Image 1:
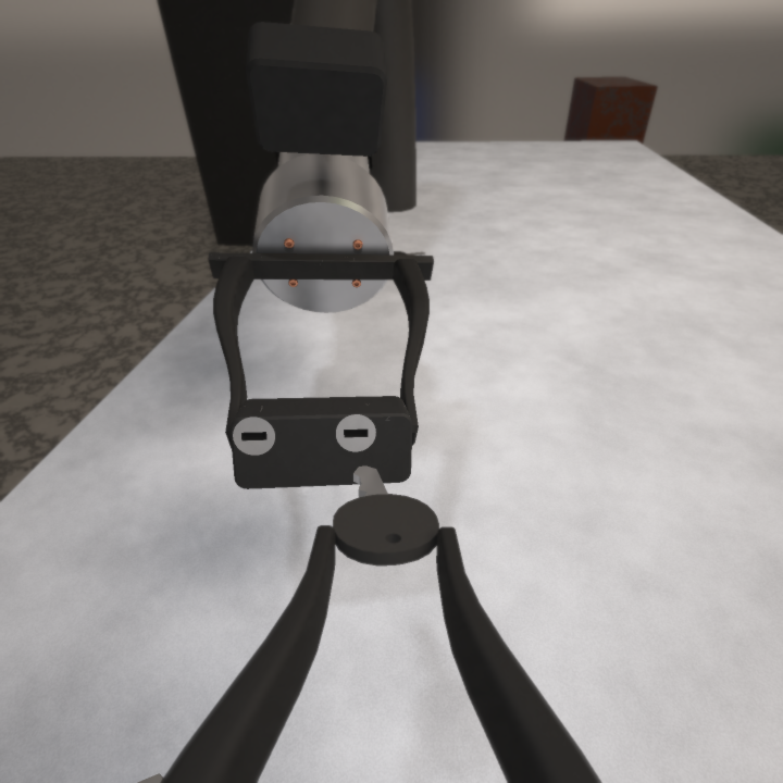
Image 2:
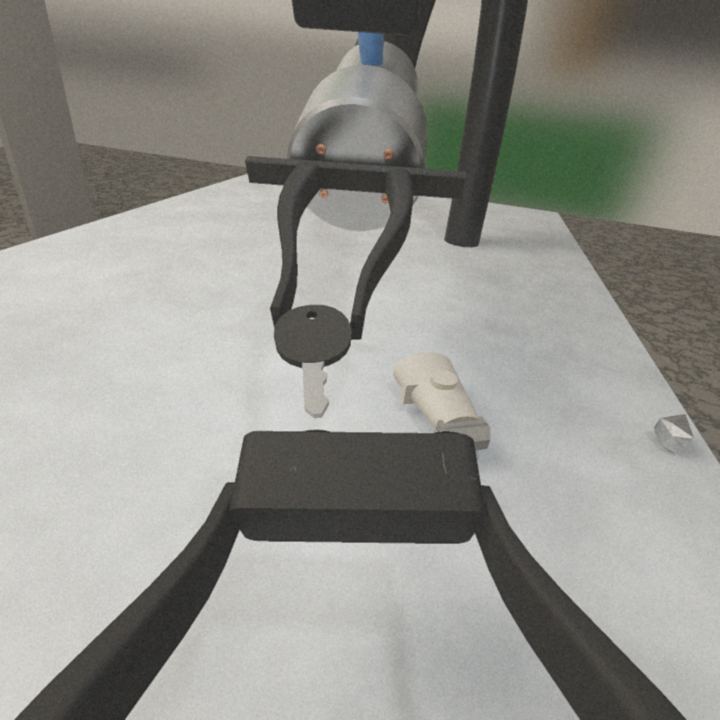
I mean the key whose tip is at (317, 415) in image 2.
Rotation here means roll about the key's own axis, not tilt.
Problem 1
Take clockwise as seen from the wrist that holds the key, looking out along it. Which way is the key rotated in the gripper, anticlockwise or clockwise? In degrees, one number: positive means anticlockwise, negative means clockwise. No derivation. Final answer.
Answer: 0.0
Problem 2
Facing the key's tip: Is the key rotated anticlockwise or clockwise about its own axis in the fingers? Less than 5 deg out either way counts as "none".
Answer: none
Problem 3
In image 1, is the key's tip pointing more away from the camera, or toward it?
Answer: Away
